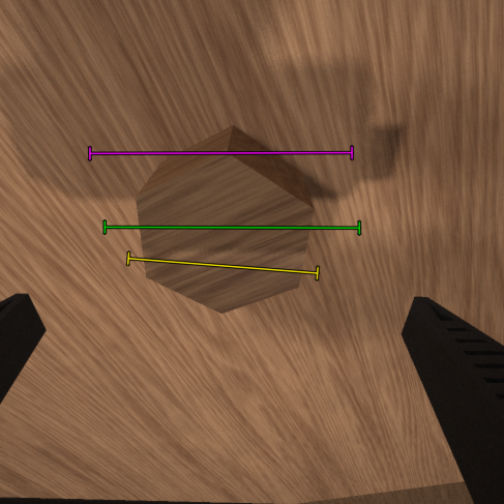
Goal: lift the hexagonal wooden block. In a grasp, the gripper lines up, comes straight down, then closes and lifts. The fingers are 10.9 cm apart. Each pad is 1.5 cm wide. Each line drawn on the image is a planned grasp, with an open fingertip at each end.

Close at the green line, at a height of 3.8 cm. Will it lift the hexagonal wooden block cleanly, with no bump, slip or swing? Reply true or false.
true
